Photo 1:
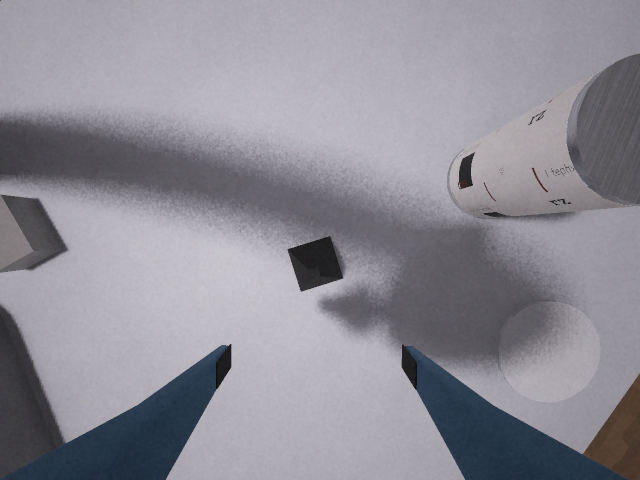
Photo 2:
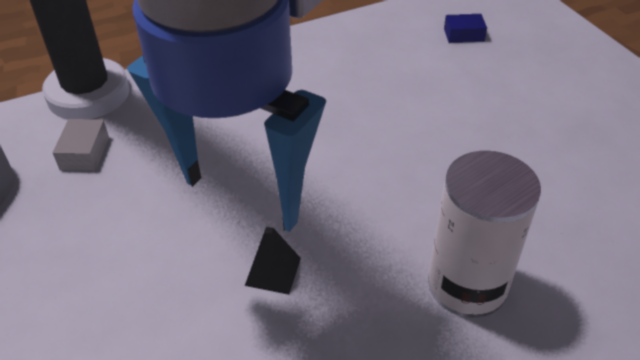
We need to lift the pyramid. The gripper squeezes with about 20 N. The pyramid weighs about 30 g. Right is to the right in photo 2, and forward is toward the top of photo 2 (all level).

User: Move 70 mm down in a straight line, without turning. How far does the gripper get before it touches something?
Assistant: All the way
